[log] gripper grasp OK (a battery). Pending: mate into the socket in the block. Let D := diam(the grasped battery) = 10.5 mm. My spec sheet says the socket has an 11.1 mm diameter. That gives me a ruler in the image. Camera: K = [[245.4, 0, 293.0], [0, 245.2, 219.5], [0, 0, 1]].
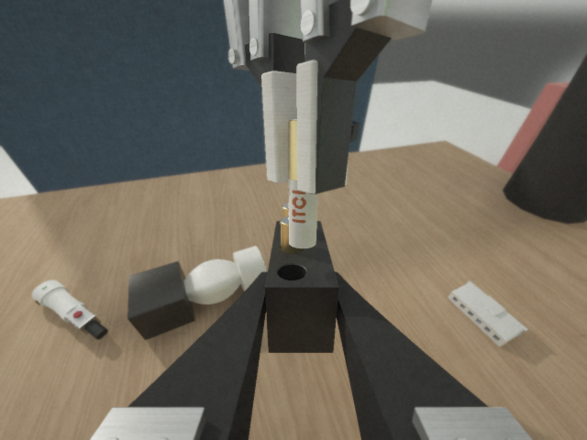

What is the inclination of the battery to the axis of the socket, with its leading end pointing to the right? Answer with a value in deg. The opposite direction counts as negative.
-0.3
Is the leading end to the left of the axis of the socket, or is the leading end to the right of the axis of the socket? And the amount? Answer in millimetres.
right, 3.9 mm
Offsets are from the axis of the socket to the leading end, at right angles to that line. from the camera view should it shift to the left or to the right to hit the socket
to the left
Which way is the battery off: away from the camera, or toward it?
away
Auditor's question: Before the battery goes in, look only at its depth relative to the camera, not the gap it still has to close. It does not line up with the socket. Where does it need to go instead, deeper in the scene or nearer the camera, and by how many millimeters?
Nearer the camera, 3.2 mm
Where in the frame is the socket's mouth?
(292, 271)
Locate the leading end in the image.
(302, 243)
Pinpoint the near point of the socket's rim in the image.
(291, 279)
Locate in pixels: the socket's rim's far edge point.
(292, 263)
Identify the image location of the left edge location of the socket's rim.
(277, 271)
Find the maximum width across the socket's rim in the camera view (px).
28 px
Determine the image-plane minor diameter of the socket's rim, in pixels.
16 px
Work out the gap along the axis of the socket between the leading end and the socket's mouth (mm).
10.6 mm
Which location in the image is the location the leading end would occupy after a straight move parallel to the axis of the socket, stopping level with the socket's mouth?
(302, 266)
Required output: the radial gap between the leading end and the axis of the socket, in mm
5.1 mm
